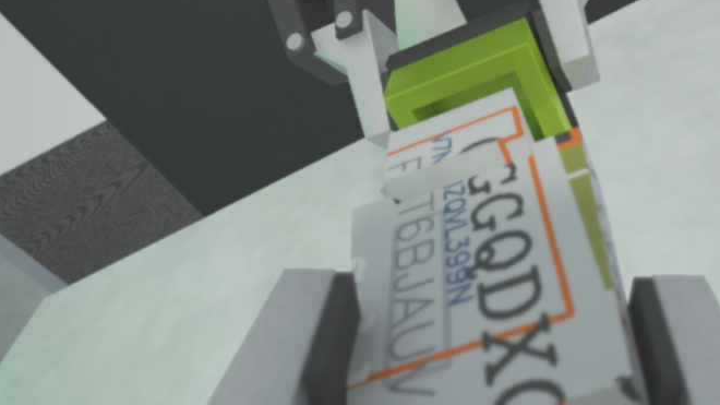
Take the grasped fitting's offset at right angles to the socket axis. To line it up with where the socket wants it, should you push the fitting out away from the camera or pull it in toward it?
Push out

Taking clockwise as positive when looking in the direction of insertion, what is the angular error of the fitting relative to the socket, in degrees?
2°

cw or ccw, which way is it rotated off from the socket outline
cw

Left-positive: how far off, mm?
2.0 mm

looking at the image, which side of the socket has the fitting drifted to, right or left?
left

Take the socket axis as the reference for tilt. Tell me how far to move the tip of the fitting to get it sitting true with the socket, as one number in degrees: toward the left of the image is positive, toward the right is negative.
-5°

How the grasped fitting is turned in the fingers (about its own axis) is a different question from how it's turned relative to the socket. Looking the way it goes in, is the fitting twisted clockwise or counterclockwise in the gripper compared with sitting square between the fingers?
It's twisted counterclockwise in the gripper.

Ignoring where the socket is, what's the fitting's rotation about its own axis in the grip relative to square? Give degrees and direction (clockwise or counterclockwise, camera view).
22° counterclockwise
